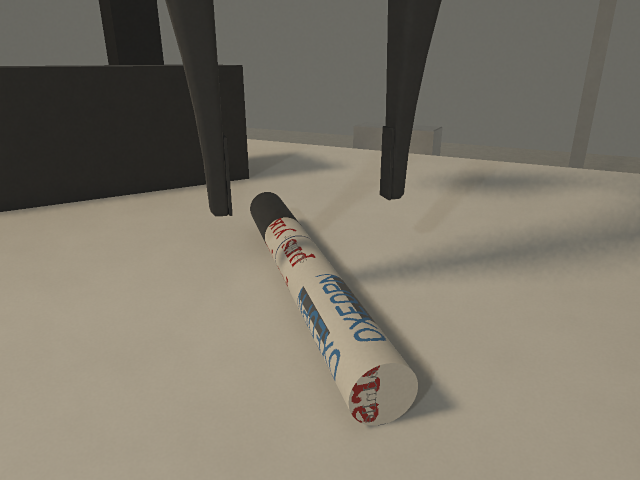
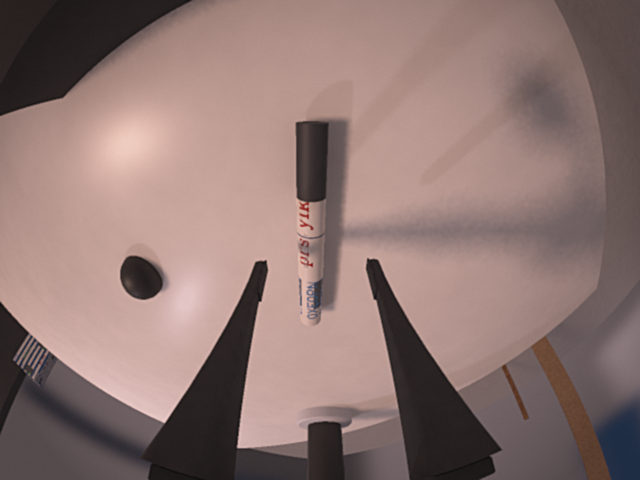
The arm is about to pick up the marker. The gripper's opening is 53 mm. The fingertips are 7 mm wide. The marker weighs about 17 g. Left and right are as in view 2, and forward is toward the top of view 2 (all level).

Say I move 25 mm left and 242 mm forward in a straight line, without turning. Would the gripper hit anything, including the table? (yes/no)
yes
